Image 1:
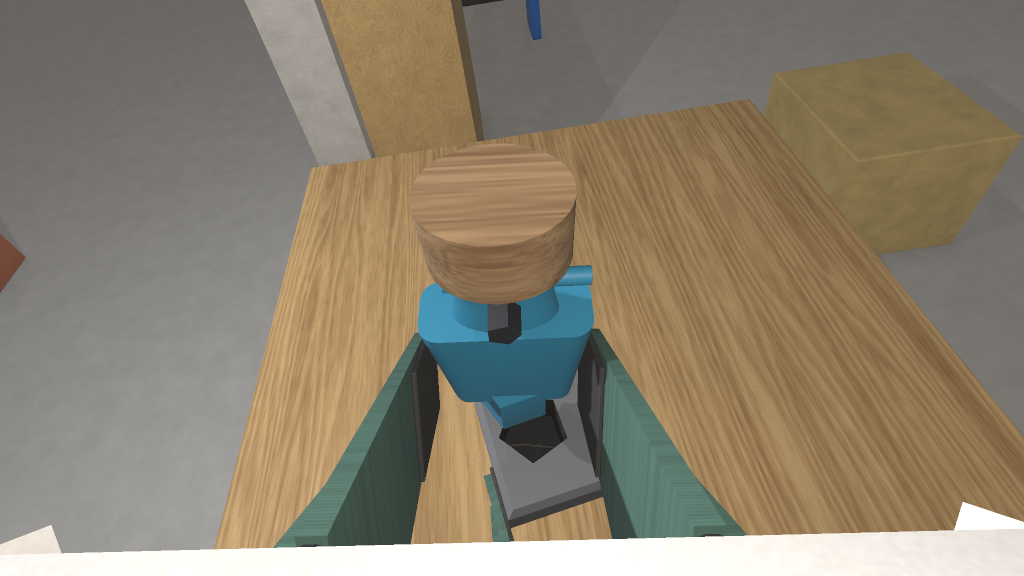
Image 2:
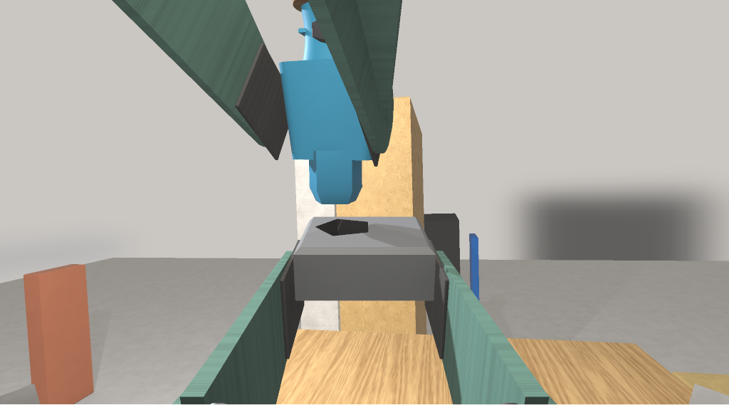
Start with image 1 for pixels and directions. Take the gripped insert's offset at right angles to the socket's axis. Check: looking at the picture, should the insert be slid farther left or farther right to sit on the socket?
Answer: Farther right
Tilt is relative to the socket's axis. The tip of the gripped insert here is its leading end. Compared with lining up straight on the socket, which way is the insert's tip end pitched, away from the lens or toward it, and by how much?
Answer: Toward the lens, 4.9°
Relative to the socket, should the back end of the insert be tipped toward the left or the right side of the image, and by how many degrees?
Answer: Toward the right side, 1.5 degrees
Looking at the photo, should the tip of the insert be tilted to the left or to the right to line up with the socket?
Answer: To the left.
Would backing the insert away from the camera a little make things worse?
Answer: Yes
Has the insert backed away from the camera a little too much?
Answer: Yes
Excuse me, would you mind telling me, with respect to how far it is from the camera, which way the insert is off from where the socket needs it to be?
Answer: Too far from the camera
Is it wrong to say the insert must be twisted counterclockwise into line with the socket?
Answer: No
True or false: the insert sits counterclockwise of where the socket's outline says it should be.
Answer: False.
